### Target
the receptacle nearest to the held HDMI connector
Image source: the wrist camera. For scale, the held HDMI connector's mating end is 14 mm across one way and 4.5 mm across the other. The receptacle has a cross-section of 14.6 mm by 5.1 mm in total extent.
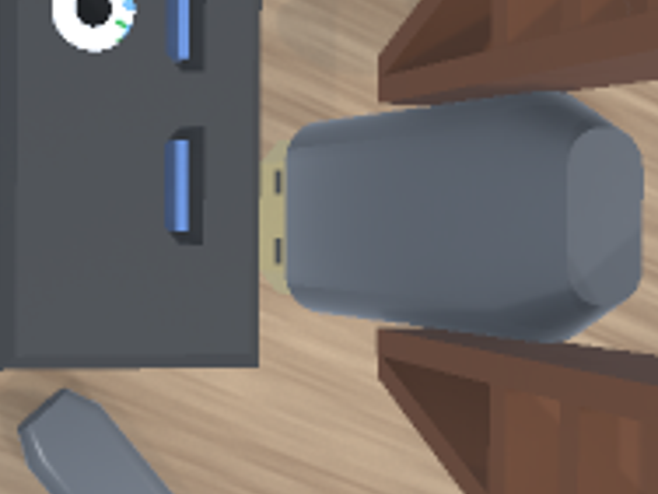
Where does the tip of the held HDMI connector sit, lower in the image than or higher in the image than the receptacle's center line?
lower

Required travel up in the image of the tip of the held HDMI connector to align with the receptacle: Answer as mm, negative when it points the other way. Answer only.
+3.6

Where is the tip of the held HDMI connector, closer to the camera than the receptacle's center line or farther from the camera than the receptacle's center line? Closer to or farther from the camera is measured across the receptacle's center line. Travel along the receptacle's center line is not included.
closer

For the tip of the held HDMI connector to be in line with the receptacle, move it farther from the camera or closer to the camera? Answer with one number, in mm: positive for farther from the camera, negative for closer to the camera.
+6.3

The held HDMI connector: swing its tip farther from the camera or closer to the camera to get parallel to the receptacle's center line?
farther

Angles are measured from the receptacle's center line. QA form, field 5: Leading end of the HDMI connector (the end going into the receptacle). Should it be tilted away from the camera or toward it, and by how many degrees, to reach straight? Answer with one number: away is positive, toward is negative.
2.0°

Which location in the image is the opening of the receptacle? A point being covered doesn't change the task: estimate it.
(184, 185)

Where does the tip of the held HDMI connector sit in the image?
(281, 217)

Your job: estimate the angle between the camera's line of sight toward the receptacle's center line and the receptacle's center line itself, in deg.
19.1

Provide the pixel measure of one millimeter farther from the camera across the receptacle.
7.8

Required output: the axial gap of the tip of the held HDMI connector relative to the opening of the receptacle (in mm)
44.9

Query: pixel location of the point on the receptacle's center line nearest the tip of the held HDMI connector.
(342, 176)

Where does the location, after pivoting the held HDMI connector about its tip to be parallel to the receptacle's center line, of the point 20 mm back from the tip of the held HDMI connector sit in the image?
(379, 217)

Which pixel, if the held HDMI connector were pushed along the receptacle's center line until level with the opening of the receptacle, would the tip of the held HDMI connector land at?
(136, 216)
